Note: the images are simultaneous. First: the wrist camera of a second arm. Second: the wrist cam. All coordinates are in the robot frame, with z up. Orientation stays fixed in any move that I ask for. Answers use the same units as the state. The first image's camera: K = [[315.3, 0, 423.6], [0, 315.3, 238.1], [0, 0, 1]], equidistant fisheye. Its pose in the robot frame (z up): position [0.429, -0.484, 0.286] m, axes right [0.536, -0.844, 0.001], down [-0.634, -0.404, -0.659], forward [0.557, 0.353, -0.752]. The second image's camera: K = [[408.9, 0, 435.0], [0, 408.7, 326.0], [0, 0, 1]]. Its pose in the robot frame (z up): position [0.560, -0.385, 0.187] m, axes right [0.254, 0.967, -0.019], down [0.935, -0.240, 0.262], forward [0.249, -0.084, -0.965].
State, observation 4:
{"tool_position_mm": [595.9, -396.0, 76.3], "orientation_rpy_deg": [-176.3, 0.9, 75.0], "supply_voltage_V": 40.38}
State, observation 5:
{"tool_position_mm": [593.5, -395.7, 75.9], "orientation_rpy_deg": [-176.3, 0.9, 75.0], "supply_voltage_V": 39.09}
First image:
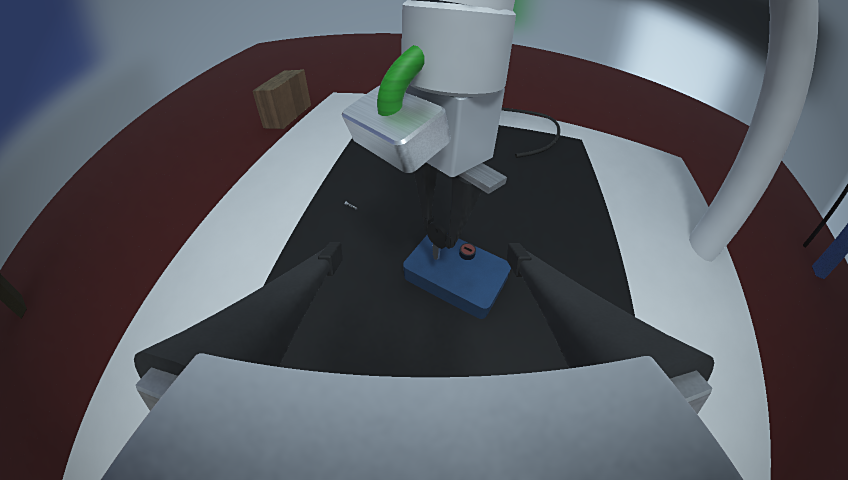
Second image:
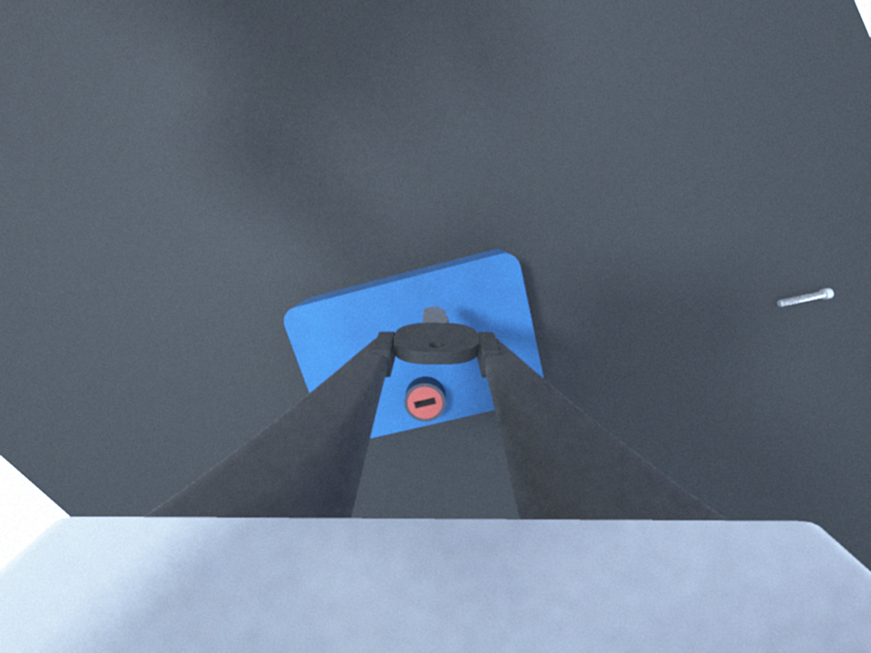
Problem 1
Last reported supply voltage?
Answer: 39.09 V
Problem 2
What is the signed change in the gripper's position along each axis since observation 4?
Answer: [-2.4, 0.3, -0.4]
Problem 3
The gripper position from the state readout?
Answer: [593.5, -395.7, 75.9]
